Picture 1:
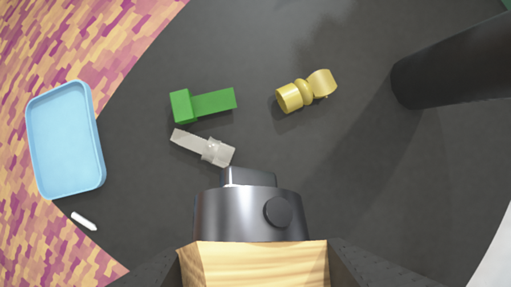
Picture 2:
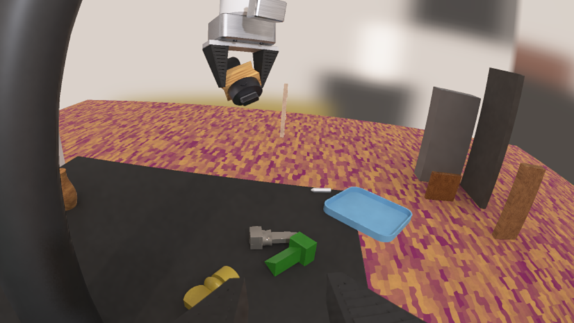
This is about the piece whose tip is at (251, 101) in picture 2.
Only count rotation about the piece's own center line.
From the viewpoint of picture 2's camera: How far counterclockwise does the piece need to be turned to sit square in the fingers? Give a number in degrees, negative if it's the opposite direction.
-30
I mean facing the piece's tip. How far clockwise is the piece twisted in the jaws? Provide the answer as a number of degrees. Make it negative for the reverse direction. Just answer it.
-30
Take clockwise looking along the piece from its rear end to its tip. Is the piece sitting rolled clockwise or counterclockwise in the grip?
Clockwise
